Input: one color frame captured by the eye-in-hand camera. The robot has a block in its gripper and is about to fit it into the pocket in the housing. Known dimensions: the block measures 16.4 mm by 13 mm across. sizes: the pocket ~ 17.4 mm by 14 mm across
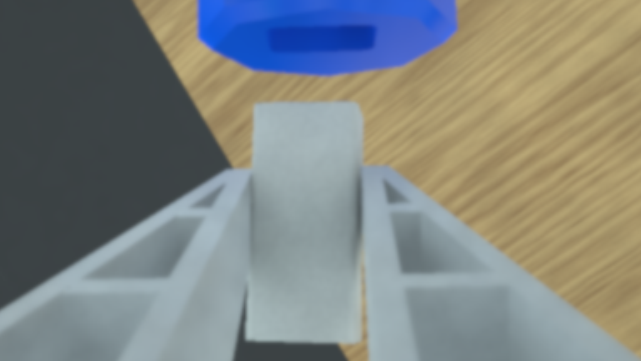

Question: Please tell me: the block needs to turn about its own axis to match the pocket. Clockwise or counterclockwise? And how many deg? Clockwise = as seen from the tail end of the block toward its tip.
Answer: Clockwise, 6°

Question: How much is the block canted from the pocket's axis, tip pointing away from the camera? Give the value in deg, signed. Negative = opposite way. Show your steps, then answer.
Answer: If it were straight, the block would be seen about 78° from end-on
It's seen about 76° from end-on
Its tail end leans 78 - 76 = 2° towards the camera, so its tip points away from the camera
Final answer: 2

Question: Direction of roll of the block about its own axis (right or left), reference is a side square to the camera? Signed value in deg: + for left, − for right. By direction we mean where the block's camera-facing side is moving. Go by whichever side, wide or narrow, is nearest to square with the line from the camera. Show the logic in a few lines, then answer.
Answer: Across its tip, its midline runs from x=260, y=112 to x=360, y=111
Square to the camera, that would run from x=259, y=110 to x=360, y=112
So it's rolled about 8° left
Final answer: 8

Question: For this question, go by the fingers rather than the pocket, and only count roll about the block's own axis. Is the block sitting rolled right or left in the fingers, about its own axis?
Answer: Left

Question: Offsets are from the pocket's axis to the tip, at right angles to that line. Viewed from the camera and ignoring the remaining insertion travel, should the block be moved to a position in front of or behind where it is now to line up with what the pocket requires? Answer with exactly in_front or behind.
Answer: in_front

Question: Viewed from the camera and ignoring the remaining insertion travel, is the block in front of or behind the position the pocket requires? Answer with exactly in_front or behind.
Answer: behind

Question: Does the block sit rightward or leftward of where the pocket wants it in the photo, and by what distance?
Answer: Leftward, 2.1 mm

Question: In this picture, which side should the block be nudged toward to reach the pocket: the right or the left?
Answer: It should be nudged toward the right.

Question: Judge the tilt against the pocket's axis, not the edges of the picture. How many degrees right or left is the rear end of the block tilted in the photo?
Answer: 3° left.

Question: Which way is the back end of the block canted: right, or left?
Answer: It's canted left.

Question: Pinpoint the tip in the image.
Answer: x=310, y=111

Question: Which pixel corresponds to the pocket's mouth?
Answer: x=321, y=39

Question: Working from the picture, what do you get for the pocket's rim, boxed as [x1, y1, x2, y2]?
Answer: [264, 24, 377, 53]

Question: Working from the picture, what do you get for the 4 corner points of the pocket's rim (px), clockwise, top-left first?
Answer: x=264, y=27, x=377, y=24, x=373, y=50, x=270, y=53

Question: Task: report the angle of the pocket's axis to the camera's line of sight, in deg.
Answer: 73°

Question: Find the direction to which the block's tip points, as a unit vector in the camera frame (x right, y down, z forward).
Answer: [0.03, -0.98, 0.20]

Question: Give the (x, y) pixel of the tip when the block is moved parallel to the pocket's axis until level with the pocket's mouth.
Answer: x=308, y=43
